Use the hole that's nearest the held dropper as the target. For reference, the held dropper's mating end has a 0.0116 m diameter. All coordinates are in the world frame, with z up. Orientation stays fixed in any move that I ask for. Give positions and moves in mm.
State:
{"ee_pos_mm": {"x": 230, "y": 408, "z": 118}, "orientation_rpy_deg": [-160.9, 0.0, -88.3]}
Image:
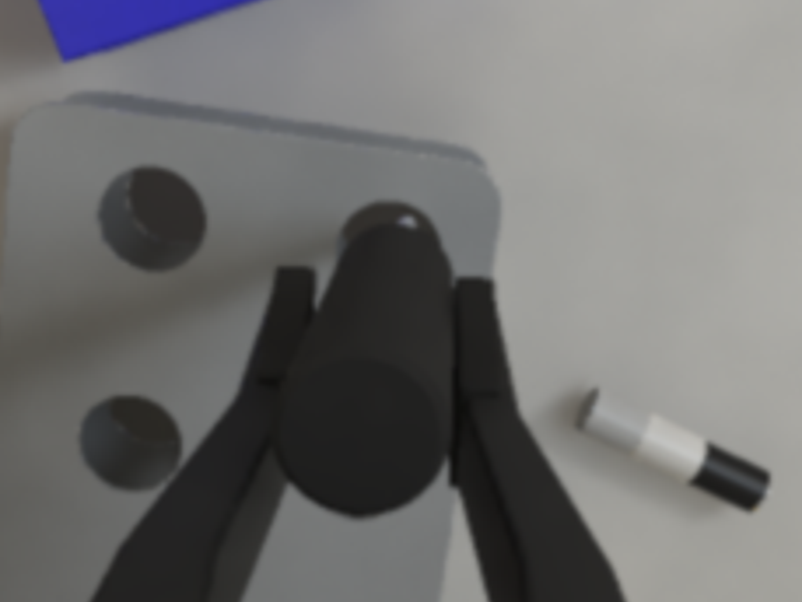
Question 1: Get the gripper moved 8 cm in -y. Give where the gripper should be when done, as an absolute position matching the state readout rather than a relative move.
{"x": 230, "y": 328, "z": 118}
